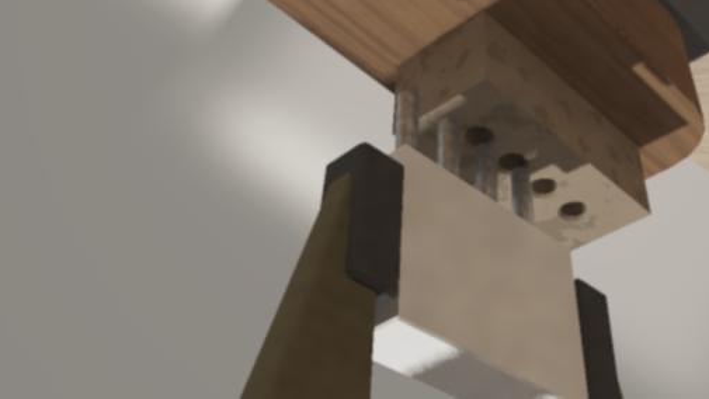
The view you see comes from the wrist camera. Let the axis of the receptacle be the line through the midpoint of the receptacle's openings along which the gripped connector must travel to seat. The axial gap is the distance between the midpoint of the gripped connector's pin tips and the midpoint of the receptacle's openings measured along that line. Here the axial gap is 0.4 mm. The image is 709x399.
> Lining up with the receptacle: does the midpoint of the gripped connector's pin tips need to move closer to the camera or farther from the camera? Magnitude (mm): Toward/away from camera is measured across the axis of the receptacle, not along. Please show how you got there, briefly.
Leading end at [467, 137], receptacle at [528, 176]
Gap along the axis ≈ 0.4 mm
Pushed straight in, it lands at [466, 135]
Its miss has a component of 43.5 px closer to the camera
Scale that way ≈ 4.21 px/mm
Offset = 43.5 / 4.21 = 10.3 mm
So: 10.3 mm farther
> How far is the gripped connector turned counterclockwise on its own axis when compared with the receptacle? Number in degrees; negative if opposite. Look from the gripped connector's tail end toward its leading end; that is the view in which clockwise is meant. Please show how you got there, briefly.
Across its leading end, its midline runs from [459, 142] to [475, 132]
Matched to the receptacle, that would run from [458, 141] to [475, 132]
So it's rolled about 2° counterclockwise
So: +2
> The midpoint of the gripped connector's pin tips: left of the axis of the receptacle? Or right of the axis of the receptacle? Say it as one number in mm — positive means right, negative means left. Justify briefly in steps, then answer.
Leading end at [467, 137], receptacle at [528, 176]
Gap along the axis ≈ 0.4 mm
Pushed straight in, it lands at [466, 135]
Its miss has a component of 59.5 px left
Scale that way ≈ 6.63 px/mm
Offset = 59.5 / 6.63 = 9.0 mm
So: -9.0
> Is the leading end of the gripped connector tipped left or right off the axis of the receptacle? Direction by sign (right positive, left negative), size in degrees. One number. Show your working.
Leading end at [467, 137]
30 mm back along its center line: [471, 329]
If it were straight, that would be at [468, 327]
The difference has a component of 2.7 px right
At about 8.21 px/mm, that's 2.7 / 8.21 = 0.3 mm
Its tail end leans asin(0.3 / 30) = 1° that way, so its leading end points left
So: -1
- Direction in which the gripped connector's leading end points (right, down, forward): [-0.02, -0.68, 0.73]
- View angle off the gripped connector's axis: 51°
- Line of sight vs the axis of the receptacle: 52°
